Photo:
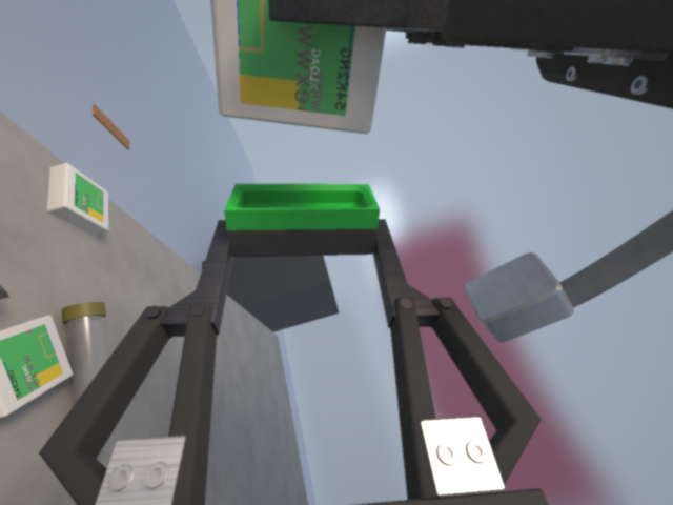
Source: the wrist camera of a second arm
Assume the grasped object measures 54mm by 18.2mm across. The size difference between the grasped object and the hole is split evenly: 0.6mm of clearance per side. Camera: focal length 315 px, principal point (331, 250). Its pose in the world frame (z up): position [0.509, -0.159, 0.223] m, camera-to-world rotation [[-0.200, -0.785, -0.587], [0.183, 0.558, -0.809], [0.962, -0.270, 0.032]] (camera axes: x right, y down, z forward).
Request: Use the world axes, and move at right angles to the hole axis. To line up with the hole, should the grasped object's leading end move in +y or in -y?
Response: -y
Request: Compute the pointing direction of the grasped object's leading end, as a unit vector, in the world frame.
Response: [-0.95, 0.06, -0.31]
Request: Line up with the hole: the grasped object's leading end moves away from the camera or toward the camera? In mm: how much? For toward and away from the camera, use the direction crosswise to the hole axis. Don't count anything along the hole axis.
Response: away, 4.5 mm
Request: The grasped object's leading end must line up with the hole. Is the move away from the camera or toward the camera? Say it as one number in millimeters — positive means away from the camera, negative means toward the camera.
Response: 4.5
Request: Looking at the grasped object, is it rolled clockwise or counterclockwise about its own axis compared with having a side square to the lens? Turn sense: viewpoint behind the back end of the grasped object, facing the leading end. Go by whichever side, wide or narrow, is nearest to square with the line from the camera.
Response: clockwise
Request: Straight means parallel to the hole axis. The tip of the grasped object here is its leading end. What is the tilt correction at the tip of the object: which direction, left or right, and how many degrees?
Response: Right, 4°
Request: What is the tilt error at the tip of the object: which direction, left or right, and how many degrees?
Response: Left, 4°
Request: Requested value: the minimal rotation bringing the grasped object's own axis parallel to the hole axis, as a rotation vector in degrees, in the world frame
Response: [-1, 4, 3]
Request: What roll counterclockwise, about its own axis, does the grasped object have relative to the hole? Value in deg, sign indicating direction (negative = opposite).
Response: -12
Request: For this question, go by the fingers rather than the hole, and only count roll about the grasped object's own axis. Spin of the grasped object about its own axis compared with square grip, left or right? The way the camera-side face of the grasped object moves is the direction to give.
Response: left
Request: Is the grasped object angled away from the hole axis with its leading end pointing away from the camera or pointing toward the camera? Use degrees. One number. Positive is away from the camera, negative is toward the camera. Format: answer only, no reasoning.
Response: -4
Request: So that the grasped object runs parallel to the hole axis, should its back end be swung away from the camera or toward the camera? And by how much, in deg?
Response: toward, 4°
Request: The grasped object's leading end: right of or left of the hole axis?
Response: left
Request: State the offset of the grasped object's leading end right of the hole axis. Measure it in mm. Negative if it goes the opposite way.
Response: -1.6
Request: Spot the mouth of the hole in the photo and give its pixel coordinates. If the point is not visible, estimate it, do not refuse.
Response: (303, 195)
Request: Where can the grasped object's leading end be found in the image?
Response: (297, 122)
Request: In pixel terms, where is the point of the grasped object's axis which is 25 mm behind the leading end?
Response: (301, 41)
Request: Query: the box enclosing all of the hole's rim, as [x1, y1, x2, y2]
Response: [234, 186, 369, 205]
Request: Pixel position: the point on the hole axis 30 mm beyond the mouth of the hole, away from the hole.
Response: (302, 123)
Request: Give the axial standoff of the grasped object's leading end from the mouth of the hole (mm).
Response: 31.5 mm
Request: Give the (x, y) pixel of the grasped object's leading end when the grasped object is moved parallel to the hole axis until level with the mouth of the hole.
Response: (299, 200)
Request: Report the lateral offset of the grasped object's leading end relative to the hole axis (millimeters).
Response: 4.8 mm
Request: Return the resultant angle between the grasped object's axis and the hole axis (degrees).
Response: 6°
